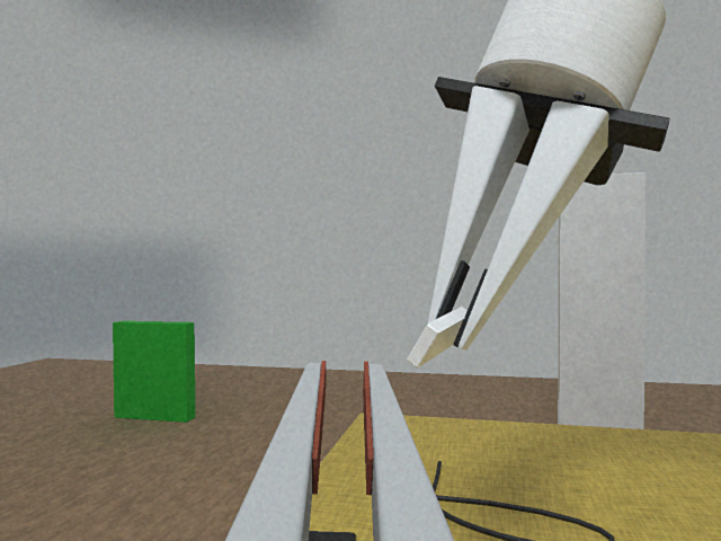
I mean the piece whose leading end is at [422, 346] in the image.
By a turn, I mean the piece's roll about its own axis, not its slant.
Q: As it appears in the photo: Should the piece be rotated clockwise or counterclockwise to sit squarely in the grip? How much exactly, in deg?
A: counterclockwise, 14 degrees
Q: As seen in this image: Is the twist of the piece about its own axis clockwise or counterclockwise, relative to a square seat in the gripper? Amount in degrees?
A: clockwise, 14 degrees
